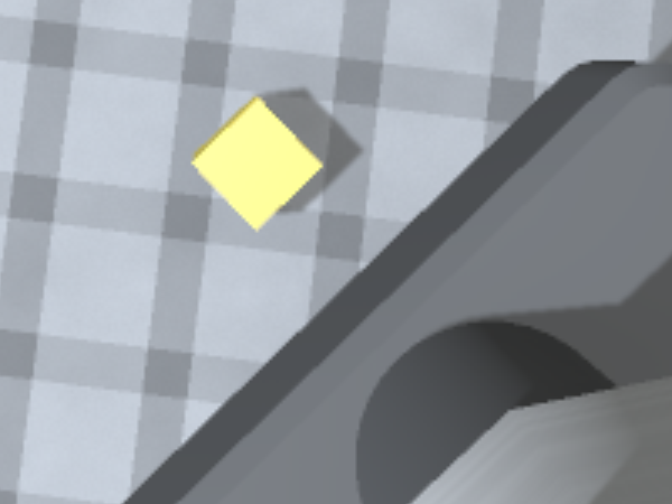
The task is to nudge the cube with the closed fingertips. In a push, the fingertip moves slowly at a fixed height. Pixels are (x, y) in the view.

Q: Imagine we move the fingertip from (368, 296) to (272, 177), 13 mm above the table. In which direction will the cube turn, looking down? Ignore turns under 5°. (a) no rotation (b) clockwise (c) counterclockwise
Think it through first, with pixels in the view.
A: In the view, it goes mostly up.
The center of mass is at (255, 159).
The push's line passes through the center of mass.
Pushing up, through the center of mass, slides it with almost no turn.
Answer: a
